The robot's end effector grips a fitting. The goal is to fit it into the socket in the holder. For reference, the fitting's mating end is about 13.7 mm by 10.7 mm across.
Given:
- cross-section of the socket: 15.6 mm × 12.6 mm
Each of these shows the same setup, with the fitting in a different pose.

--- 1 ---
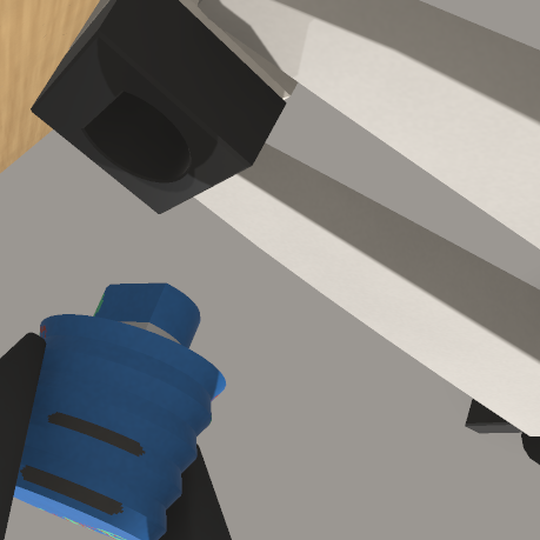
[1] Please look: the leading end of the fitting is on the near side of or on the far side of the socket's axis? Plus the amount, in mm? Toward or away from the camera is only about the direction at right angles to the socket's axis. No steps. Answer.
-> far side, 8.8 mm
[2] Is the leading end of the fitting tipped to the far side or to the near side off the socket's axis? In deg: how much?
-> 0°
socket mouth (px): (132, 138)
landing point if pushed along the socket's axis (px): (198, 219)

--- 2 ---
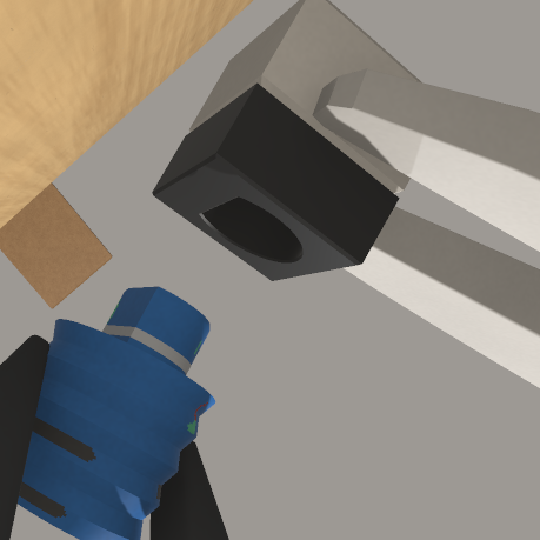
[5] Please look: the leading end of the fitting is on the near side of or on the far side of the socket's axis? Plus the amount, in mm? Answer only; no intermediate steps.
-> near side, 0.4 mm
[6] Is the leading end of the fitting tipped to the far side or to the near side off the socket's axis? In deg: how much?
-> near side, 2°
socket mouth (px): (247, 228)
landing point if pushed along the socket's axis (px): (219, 210)

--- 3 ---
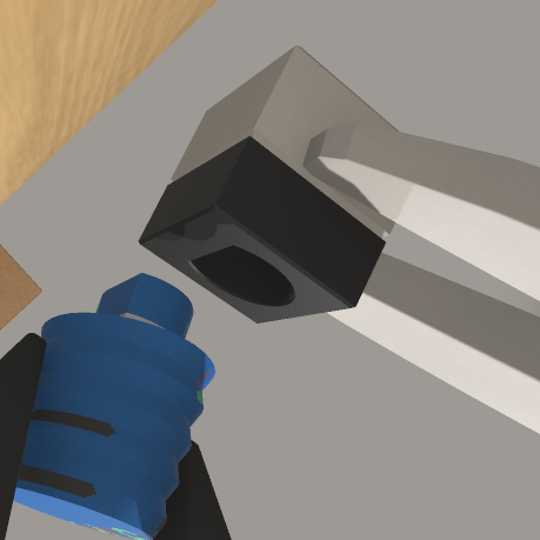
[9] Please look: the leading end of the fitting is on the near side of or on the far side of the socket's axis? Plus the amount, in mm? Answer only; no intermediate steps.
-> far side, 0.9 mm
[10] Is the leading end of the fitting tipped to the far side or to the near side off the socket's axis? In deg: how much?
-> far side, 4°
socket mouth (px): (238, 274)
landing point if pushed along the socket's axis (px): (172, 244)

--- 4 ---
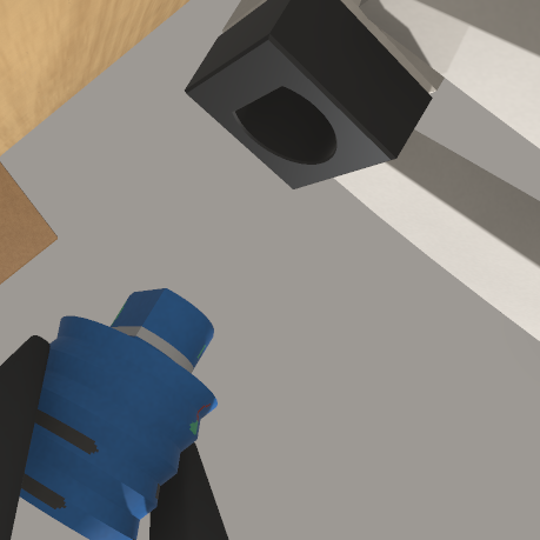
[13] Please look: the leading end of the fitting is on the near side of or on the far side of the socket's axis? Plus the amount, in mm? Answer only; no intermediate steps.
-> 0.0 mm
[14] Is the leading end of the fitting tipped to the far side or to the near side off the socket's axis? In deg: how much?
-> 0°
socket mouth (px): (282, 124)
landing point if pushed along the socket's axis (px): (282, 124)

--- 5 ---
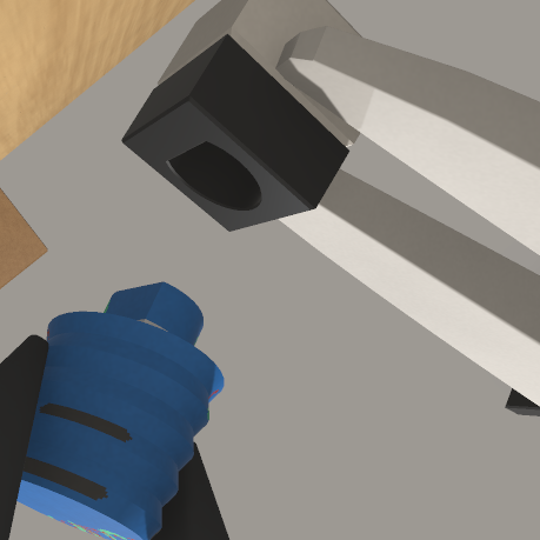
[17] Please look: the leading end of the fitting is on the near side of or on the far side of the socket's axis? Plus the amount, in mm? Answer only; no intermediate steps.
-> near side, 3.7 mm
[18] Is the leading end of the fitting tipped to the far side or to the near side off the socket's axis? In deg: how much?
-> far side, 9°
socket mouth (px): (211, 174)
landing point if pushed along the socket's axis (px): (235, 175)

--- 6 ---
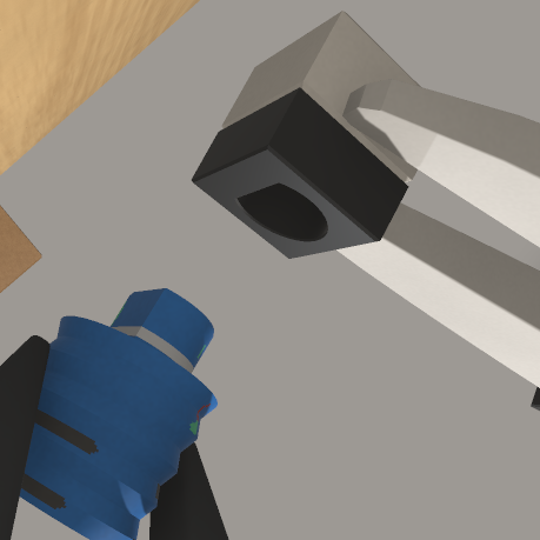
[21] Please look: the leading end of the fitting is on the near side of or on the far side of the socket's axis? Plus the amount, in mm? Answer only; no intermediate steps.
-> near side, 15.2 mm
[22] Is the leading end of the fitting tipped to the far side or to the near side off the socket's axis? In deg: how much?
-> near side, 1°
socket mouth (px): (279, 210)
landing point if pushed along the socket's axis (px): (261, 142)

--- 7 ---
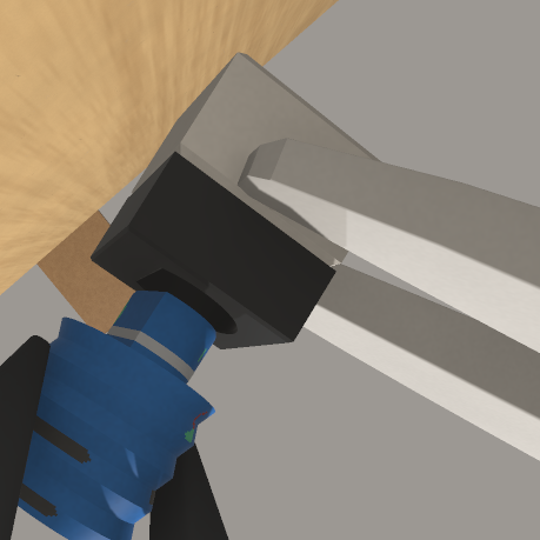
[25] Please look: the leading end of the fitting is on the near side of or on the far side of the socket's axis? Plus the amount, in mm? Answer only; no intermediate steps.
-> far side, 4.3 mm
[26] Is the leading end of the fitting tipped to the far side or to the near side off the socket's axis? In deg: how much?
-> near side, 3°
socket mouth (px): (181, 298)
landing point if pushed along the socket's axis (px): (175, 304)
